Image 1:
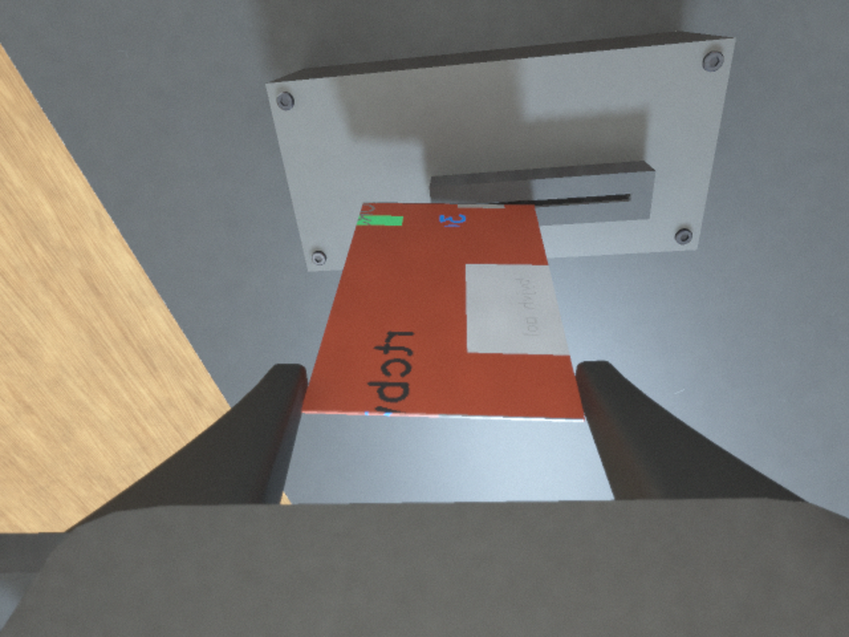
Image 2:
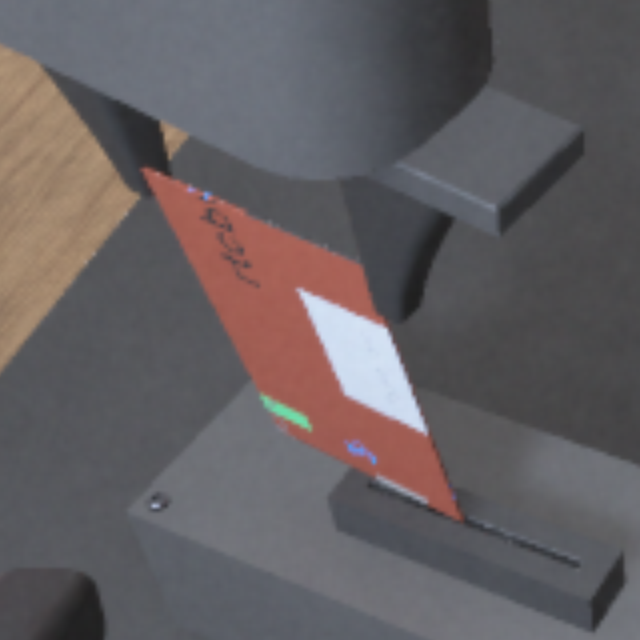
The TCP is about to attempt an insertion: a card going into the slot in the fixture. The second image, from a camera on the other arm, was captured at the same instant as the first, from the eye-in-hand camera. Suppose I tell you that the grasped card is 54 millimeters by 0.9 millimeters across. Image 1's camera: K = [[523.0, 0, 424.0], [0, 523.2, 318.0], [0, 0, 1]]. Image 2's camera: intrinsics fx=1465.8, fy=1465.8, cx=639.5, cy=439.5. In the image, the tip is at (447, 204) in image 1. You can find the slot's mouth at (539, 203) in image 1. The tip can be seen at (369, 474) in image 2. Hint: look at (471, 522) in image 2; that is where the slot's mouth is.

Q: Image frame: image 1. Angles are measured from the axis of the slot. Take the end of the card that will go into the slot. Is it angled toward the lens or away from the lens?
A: Toward the lens
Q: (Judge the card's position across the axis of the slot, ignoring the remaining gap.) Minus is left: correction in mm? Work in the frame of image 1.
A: 28.3 mm
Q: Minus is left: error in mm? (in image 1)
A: -28.3 mm
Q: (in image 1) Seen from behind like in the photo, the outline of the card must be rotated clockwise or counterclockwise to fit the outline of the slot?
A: counterclockwise
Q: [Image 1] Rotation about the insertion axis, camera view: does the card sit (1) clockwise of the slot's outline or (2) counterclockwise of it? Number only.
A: 1
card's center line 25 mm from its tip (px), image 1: (446, 246)
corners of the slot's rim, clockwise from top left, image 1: (453, 206), (628, 194), (628, 200), (453, 211)
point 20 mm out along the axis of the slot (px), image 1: (547, 226)
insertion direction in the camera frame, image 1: [0.07, -0.51, 0.86]
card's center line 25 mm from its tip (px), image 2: (340, 410)
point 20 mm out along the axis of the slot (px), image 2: (460, 462)
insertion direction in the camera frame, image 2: [0.04, 0.68, 0.73]
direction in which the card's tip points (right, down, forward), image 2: [0.10, 0.57, 0.82]
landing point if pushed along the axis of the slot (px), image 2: (369, 476)
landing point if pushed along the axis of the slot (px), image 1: (448, 203)
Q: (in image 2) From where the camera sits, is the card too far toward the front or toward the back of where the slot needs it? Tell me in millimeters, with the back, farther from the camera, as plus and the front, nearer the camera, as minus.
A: +20.7 mm
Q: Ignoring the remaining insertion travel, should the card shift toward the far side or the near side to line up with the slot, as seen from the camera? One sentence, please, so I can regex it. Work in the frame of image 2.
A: It should shift toward the near side.
